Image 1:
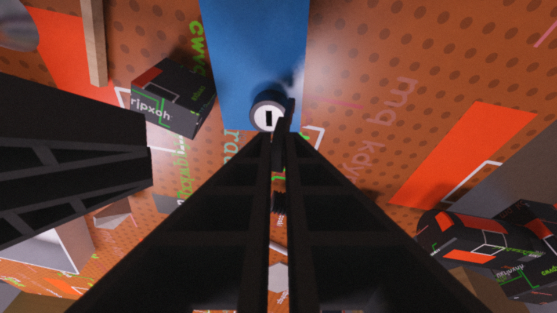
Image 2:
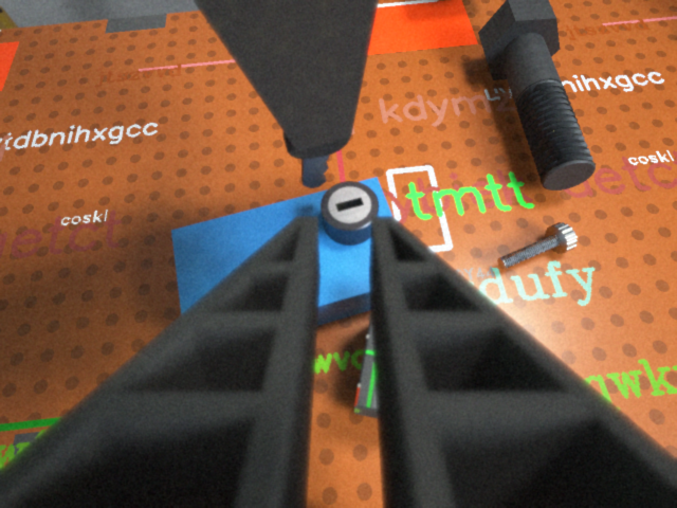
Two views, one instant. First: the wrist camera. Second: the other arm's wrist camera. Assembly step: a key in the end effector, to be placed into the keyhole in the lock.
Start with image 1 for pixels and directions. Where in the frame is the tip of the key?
(292, 102)

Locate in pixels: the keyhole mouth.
(269, 118)

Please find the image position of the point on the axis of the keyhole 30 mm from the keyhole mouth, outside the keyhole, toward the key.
(259, 160)

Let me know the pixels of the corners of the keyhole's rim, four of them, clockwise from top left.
(265, 110), (272, 110), (272, 126), (266, 126)

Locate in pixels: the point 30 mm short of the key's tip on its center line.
(280, 148)

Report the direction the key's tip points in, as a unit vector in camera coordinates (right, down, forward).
[0.19, -0.73, 0.65]

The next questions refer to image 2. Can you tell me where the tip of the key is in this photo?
(314, 184)

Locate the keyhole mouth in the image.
(349, 204)

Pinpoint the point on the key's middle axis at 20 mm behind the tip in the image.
(316, 149)

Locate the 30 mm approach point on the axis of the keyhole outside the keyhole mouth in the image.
(348, 143)

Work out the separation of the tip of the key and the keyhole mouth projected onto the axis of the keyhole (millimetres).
0.4 mm

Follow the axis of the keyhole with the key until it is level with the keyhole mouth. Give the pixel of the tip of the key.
(314, 185)

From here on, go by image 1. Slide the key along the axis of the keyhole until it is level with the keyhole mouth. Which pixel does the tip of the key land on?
(292, 101)

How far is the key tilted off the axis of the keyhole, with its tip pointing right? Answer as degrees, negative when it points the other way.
5

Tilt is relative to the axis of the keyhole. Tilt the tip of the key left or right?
Left

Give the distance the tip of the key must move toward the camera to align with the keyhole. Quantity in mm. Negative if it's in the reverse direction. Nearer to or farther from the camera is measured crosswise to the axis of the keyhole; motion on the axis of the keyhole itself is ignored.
-11.0

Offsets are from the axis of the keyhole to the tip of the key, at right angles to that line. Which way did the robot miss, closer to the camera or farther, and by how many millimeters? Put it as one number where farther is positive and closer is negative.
-11.0 mm

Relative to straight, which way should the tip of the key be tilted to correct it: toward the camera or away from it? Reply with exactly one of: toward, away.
away

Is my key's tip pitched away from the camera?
No.

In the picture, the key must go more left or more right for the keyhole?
More left

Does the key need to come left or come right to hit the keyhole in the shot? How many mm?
Left, 9.7 mm

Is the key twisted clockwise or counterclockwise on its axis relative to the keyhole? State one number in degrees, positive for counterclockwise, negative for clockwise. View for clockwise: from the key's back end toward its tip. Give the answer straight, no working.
0
